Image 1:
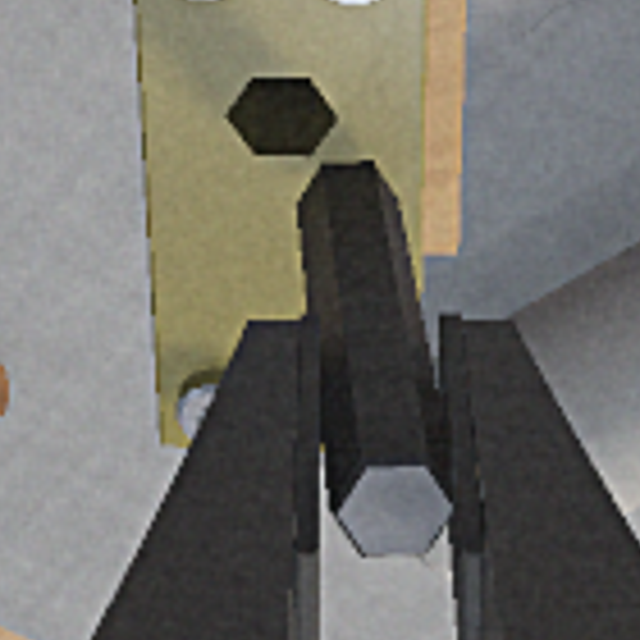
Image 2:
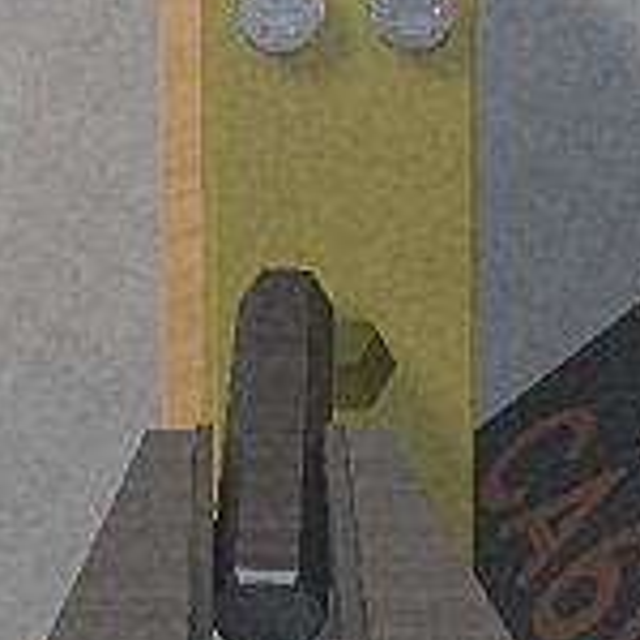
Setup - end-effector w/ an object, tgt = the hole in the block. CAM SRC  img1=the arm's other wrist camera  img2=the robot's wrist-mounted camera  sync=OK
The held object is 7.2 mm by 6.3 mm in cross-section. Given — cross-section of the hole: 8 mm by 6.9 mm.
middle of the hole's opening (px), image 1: [281, 117]
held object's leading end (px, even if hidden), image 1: [347, 199]
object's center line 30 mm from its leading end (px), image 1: [391, 487]
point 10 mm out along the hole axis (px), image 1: [271, 220]
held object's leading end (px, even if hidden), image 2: [286, 302]
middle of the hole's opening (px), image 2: [345, 365]
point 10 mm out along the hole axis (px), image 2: [361, 423]
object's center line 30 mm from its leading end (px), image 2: [267, 597]
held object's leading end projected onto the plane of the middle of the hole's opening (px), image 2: [284, 294]
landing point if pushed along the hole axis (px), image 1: [348, 181]
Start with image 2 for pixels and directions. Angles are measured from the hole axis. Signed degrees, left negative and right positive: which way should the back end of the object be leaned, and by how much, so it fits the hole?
+10°
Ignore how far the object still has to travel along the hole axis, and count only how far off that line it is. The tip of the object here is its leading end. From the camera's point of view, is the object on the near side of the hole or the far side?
The near side.
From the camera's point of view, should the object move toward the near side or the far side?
Toward the far side.
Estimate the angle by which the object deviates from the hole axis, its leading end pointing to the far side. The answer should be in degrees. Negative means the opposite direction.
-11
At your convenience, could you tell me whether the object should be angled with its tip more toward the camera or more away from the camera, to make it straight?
Away
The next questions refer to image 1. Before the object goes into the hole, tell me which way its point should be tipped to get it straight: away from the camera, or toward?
Toward
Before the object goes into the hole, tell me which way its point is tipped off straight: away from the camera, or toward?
Away
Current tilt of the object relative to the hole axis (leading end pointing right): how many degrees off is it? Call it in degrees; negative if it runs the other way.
-6
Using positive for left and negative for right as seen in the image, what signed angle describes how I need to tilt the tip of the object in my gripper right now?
-6°
